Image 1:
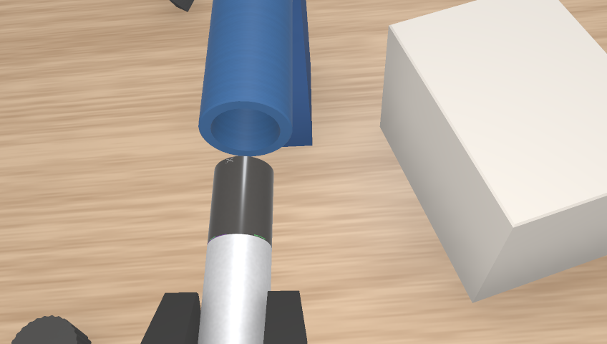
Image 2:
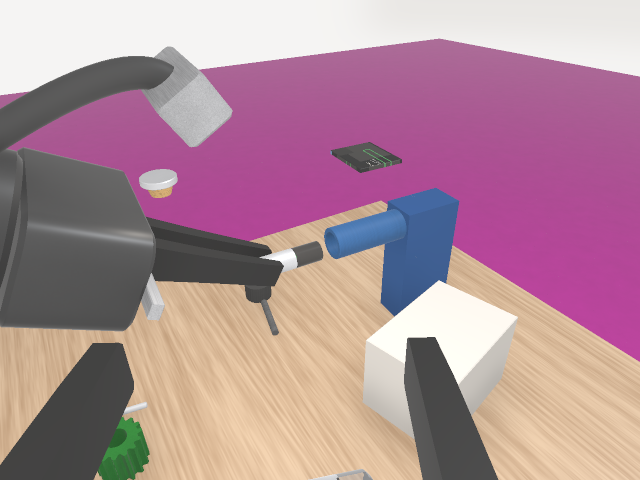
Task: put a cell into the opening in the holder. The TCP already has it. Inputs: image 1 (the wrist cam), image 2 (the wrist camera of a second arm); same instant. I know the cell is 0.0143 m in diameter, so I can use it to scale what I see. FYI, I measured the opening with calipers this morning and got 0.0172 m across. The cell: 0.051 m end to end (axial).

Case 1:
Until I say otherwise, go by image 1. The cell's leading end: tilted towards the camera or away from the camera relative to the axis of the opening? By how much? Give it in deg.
0.0 degrees
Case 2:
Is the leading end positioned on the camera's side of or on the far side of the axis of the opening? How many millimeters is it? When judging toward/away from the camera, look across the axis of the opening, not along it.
far side, 2.5 mm
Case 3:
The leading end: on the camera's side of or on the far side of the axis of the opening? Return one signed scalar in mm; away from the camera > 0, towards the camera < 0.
+2.5
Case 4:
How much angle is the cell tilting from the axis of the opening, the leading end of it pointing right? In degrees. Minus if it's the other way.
+0.1
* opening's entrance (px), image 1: (245, 130)
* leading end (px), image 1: (244, 171)
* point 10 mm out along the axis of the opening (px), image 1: (243, 164)
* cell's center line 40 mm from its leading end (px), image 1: (234, 337)
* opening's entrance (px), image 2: (331, 243)
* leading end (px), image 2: (318, 250)
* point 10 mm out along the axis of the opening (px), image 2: (319, 247)
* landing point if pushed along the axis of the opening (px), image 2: (331, 246)
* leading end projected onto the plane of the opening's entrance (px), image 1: (246, 136)
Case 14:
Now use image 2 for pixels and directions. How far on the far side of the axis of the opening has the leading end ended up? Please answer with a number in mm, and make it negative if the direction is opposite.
+1.6
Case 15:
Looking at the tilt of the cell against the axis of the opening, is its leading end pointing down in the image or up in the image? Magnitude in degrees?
down, 0.1 degrees
